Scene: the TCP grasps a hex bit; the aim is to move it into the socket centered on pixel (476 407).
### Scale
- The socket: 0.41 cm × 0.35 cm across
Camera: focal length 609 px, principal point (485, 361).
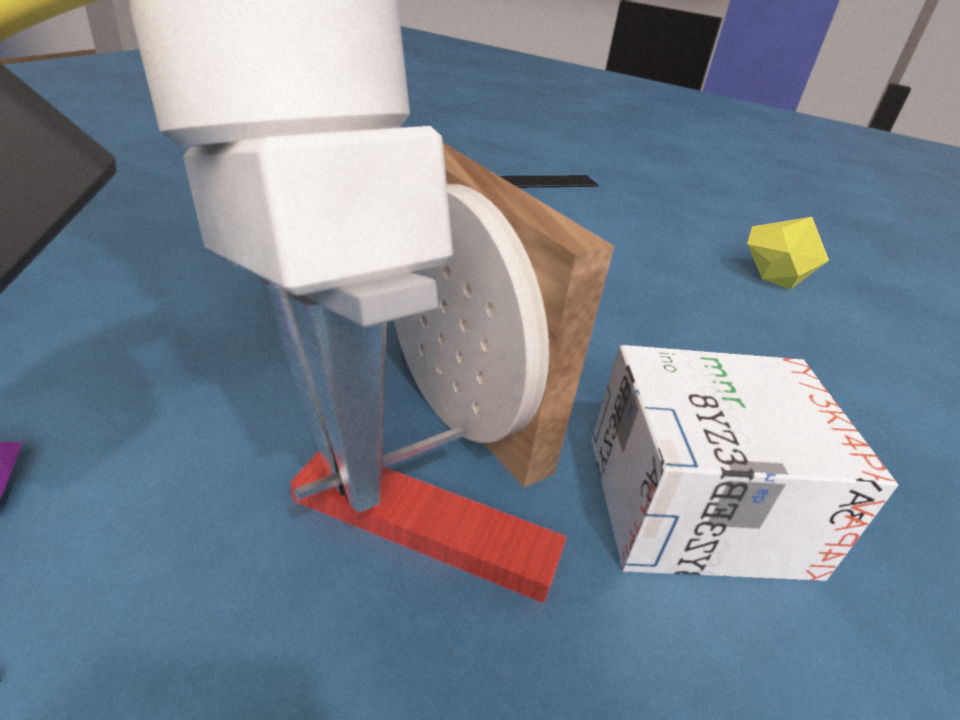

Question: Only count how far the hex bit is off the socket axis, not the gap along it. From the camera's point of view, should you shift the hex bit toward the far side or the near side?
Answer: The far side

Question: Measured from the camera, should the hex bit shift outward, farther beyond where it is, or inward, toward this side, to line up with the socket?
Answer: Outward

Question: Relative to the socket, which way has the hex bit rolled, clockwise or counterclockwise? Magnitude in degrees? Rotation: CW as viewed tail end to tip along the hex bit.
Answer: Hard to tell from this view: probably between 5.0° clockwise and 34.0° counterclockwise. I'd look again from closer, or from another side.
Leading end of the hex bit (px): (463, 430)
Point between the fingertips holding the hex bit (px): (355, 494)
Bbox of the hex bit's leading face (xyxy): [461, 425, 467, 435]
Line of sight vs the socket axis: 61.4°
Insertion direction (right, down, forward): [0.82, -0.26, 0.51]
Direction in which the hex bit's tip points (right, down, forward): [0.81, -0.26, 0.52]
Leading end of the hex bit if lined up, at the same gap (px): (455, 415)
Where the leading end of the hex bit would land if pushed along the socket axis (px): (484, 422)
